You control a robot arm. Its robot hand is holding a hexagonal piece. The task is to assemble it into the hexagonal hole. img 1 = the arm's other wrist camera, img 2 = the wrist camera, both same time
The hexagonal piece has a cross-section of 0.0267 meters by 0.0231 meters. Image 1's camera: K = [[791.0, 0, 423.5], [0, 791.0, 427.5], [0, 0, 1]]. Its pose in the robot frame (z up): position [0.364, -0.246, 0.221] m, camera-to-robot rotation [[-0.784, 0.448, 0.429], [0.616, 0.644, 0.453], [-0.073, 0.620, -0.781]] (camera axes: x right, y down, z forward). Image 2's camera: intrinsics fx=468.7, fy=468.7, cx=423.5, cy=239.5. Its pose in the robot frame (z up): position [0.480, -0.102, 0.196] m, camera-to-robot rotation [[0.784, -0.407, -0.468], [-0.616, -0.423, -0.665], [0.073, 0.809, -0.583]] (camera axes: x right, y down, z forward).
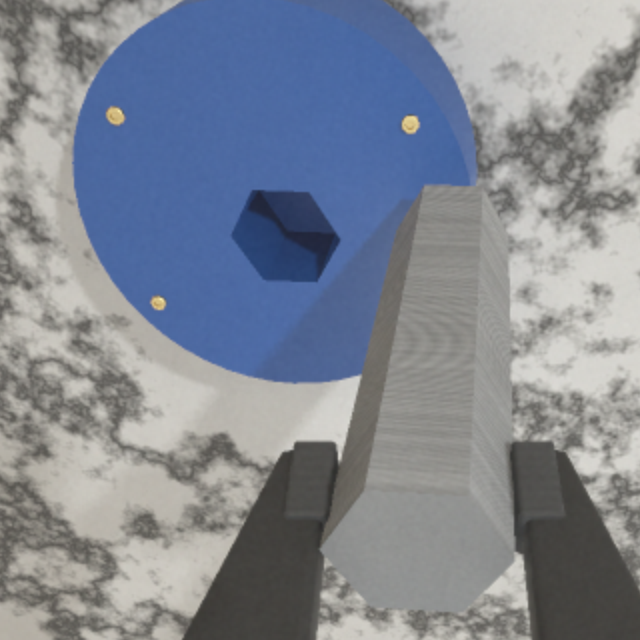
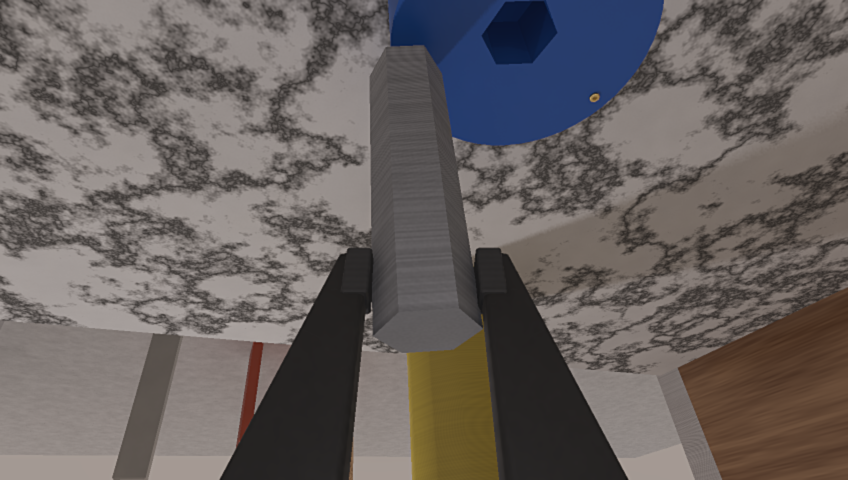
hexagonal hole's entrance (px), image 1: [285, 237]
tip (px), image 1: [452, 233]
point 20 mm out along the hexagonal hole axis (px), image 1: [267, 274]
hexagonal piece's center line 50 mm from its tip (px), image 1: [439, 347]
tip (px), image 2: [405, 75]
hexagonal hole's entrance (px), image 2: [519, 34]
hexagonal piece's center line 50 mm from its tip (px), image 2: [414, 173]
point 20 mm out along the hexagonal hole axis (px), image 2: [530, 66]
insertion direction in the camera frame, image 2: [-0.07, -0.81, 0.58]
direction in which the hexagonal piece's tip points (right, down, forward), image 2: [-0.08, -0.81, 0.58]
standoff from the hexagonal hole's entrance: 10.8 mm
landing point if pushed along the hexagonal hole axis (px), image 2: [404, 57]
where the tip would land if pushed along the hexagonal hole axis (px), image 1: [454, 214]
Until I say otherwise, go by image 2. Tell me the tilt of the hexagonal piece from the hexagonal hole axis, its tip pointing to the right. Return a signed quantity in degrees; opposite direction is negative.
0
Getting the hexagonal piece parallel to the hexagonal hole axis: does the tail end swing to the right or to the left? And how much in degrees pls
0°
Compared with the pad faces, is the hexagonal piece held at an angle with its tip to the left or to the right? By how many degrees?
left, 4°
